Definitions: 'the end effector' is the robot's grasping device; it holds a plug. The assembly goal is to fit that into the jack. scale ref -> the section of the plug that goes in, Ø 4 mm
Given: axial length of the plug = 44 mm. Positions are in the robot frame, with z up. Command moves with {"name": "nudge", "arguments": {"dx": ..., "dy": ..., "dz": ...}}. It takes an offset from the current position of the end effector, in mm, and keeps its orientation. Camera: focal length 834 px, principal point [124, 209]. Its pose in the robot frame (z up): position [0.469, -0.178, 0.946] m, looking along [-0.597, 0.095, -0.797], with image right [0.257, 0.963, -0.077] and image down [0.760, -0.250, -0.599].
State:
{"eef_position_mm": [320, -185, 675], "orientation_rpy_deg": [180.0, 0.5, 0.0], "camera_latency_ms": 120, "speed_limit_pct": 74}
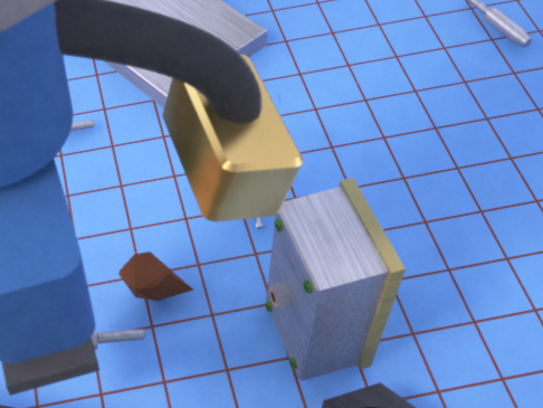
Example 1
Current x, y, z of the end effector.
[320, -185, 675]
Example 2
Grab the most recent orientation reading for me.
[180.0, 0.5, 0.0]
